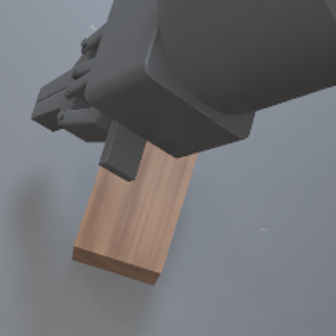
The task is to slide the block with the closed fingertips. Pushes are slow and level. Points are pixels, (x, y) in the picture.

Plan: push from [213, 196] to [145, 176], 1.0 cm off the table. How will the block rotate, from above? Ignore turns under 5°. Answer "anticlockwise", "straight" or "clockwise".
anticlockwise
